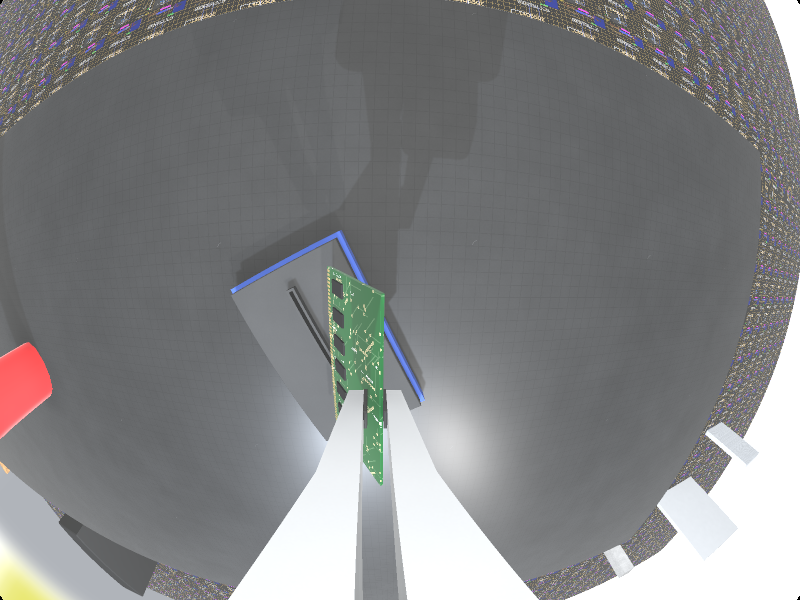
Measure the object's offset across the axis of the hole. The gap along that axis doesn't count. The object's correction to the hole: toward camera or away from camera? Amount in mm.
Away from camera, 10.9 mm.
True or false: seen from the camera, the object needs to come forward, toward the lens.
False
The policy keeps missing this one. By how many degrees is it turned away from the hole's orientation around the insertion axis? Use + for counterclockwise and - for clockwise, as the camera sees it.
-26.1°
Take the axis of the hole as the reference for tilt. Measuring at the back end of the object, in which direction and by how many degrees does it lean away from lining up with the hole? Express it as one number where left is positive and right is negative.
-25.5°
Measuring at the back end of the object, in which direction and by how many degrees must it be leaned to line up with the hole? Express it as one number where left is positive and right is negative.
+25.5°
